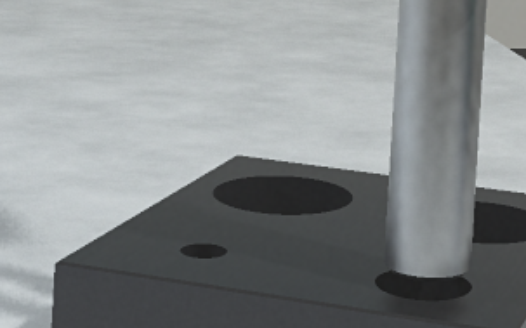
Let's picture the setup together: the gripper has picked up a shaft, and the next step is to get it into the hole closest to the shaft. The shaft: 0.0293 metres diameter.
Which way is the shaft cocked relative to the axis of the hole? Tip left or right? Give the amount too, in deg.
0°
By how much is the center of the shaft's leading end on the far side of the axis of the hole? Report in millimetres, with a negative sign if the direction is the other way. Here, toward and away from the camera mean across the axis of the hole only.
-1.1
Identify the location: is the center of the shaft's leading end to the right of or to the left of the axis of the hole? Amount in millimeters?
Right, 0.9 mm
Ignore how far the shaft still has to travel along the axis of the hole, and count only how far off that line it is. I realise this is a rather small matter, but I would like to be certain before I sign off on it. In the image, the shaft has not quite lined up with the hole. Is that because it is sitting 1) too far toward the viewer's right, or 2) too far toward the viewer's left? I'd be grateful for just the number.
1
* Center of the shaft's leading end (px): [427, 269]
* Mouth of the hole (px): [423, 284]
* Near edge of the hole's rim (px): [422, 300]
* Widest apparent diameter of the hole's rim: 97 px
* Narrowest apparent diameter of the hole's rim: 32 px
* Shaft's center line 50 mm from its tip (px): [435, 122]
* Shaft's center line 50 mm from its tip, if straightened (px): [436, 122]
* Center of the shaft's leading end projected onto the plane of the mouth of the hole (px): [426, 285]
